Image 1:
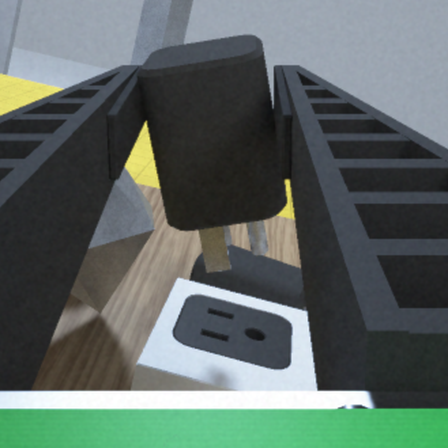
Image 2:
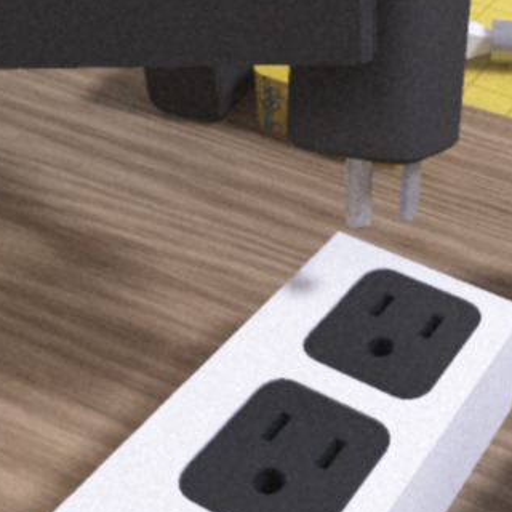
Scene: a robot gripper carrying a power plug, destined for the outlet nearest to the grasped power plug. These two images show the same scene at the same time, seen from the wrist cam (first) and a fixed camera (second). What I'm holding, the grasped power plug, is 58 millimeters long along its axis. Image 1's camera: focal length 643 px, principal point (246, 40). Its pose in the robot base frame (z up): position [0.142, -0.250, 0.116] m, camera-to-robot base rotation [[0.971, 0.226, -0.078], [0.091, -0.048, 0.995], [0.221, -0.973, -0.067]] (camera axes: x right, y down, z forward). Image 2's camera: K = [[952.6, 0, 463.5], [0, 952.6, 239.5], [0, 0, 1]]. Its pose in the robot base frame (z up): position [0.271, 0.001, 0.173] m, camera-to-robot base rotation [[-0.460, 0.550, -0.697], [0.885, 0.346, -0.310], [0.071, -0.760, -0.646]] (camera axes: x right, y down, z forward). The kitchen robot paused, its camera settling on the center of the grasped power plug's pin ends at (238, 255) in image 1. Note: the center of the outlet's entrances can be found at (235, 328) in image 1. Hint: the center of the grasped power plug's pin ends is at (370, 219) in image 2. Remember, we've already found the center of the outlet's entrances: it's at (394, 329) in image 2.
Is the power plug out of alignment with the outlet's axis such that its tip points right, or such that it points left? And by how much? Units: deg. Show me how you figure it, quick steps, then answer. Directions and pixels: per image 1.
Tip at (238, 255)
50 mm back along its center line: (206, 79)
If it were straight, that would be at (280, 76)
The difference has a component of 69.6 px left
At about 3.83 px/mm, that's 69.6 / 3.83 = 18.2 mm
Its tail end leans asin(18.2 / 50) = 21° that way, so its tip points right
Final answer: 21° right
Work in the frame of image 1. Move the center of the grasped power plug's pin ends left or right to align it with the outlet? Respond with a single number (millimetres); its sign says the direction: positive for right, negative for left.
3.7
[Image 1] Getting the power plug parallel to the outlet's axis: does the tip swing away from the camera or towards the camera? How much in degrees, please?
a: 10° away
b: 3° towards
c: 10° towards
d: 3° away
c
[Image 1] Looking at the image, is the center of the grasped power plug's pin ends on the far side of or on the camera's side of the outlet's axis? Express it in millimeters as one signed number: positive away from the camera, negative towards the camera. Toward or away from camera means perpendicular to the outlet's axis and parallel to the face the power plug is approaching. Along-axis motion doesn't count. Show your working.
Image 1: tip at (238, 255), outlet at (235, 328)
Image 2: tip at (370, 219), outlet at (394, 329)
Let g be the gap along the axis, d the offset away from image 1's camera, and s the offset to the right in image 1
s ≈ -3.7 mm
In image 1 it looks 17.9 mm out along the axis: 0.89 g + 0.46 d = 17.9
In image 2 it looks -5.8 mm across the axis (right is positive): 0.87 d - 0.49 s = -5.8
Solving: g = 24.6 mm, d = -8.8 mm
Final answer: -8.8
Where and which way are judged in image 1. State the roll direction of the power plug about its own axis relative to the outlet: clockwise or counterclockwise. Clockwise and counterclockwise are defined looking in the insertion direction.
counterclockwise
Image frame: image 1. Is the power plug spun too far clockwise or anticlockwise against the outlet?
anticlockwise
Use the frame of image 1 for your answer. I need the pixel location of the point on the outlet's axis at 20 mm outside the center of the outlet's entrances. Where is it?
(250, 262)
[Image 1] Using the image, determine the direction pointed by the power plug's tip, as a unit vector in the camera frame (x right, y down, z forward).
[0.16, 0.97, 0.19]
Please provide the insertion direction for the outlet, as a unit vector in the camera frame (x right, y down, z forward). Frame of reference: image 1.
[-0.22, 0.97, 0.07]
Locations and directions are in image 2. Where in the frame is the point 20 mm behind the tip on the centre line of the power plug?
(376, 124)
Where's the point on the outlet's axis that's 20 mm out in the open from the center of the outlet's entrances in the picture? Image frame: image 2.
(396, 261)
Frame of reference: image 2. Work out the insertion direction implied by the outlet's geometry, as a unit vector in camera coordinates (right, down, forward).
[-0.07, 0.76, 0.65]
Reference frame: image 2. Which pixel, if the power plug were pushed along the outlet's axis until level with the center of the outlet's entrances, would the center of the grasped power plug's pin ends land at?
(369, 304)
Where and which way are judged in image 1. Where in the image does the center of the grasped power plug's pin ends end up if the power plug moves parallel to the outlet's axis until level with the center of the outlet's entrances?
(218, 340)
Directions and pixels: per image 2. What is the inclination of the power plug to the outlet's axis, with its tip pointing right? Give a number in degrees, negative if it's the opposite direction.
-3
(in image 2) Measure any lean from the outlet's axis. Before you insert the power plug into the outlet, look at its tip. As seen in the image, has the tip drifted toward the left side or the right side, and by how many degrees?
The left side, 3 degrees
